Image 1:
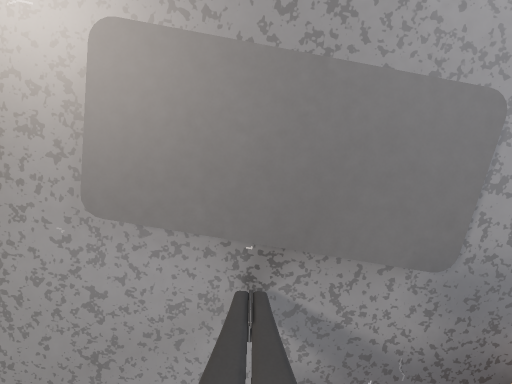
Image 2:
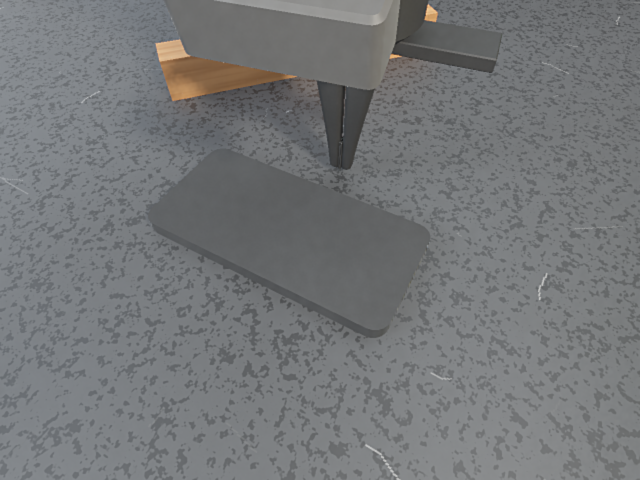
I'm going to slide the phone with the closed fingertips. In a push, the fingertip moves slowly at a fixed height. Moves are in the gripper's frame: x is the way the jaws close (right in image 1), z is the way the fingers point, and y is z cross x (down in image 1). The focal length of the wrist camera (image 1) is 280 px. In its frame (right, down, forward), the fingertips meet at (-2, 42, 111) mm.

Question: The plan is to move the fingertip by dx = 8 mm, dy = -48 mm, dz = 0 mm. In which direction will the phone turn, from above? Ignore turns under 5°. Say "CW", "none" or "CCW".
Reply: none

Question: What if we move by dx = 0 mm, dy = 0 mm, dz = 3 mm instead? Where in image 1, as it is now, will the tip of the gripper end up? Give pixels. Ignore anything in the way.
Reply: (250, 293)

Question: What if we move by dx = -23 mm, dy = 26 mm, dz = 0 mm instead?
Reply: (192, 353)

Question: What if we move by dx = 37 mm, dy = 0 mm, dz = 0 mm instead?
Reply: (343, 300)

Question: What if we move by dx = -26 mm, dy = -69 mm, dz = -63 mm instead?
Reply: (46, 78)

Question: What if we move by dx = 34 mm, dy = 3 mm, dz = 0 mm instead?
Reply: (336, 307)
